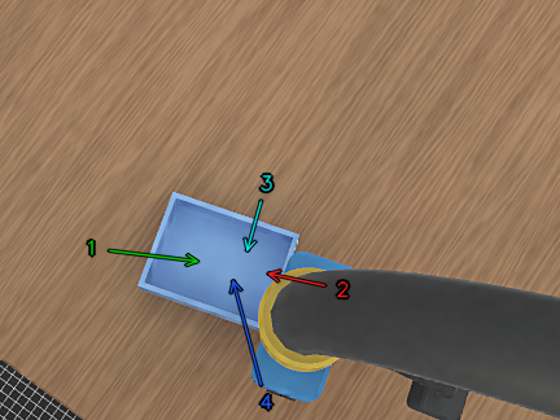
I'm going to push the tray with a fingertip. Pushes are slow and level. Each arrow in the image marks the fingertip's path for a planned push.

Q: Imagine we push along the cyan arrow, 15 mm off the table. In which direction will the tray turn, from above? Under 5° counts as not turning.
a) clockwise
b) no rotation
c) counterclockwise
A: a
